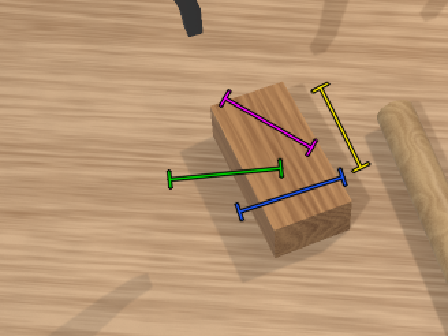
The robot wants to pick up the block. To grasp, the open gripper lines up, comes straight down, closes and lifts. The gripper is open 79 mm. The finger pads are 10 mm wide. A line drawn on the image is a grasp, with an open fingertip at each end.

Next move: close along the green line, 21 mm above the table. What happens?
A finger hits the block on the way in.
